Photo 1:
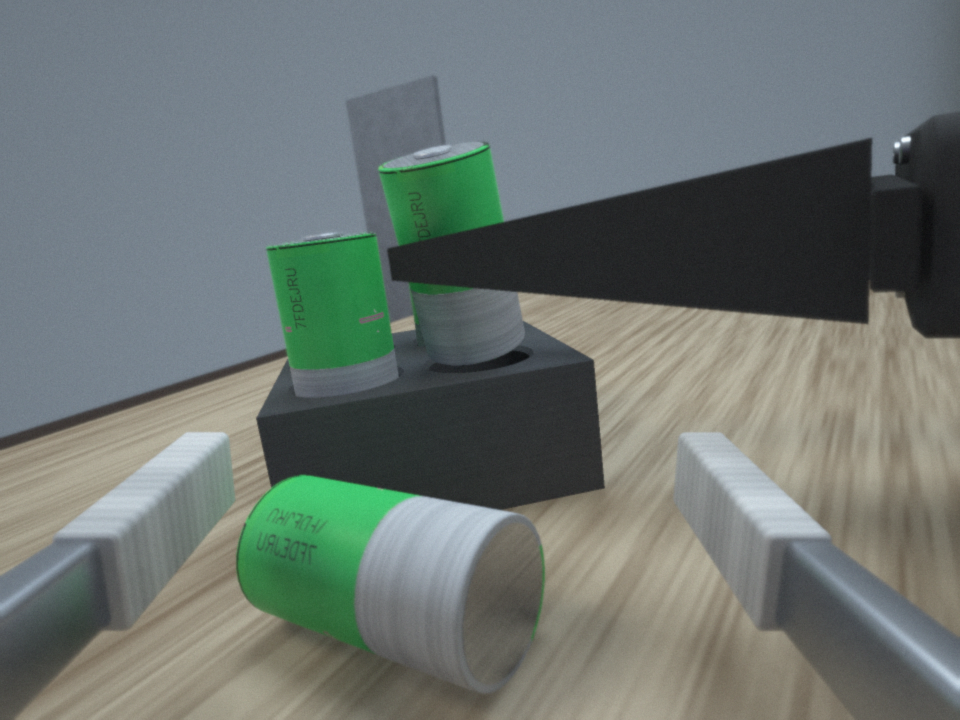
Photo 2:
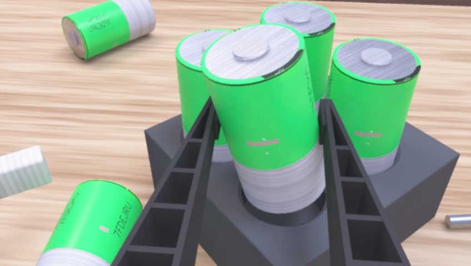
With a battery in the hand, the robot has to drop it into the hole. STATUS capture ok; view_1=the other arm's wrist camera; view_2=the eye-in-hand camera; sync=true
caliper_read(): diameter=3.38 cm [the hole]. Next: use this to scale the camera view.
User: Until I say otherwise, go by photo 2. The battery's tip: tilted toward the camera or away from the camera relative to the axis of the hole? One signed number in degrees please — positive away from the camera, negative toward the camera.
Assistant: 3.1
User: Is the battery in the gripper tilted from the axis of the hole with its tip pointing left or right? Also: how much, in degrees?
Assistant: right, 12.8°
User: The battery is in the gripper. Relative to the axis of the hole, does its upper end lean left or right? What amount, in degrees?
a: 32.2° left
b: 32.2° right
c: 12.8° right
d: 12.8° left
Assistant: d
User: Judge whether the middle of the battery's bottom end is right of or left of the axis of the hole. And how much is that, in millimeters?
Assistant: 0 mm
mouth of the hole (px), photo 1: (478, 357)
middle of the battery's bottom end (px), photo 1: (476, 342)
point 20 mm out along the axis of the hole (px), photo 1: (470, 298)
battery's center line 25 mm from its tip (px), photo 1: (459, 271)
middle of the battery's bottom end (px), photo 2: (284, 180)
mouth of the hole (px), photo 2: (283, 189)
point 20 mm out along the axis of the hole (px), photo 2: (286, 153)
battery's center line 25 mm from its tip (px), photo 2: (272, 134)
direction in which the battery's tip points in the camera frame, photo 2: [0.24, 0.73, 0.64]
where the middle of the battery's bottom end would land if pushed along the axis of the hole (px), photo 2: (283, 189)
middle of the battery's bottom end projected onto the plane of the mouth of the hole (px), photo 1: (478, 357)
